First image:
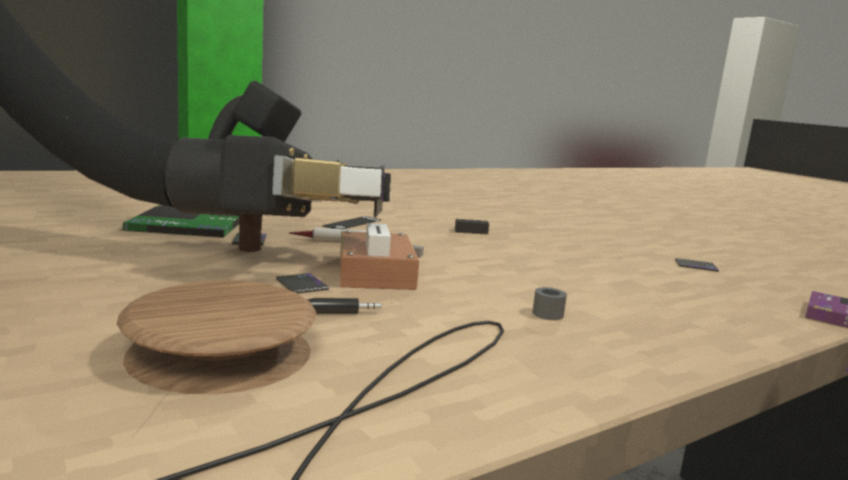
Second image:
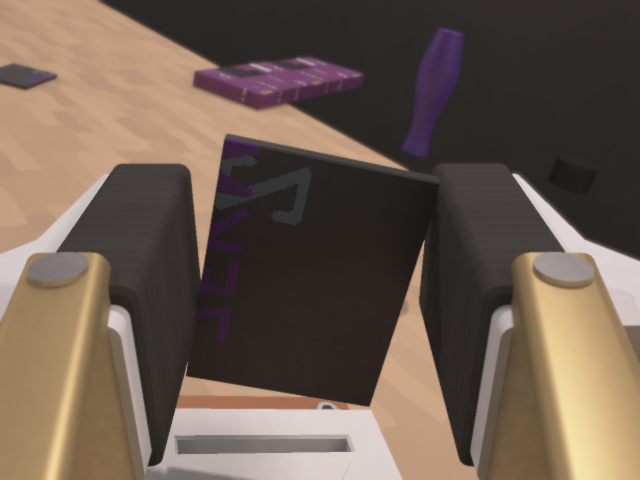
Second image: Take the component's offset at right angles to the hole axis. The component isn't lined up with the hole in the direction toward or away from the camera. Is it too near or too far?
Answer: Too near
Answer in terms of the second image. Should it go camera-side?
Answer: No.
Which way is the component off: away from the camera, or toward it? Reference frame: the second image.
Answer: toward
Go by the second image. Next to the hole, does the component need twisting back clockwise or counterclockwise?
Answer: counterclockwise
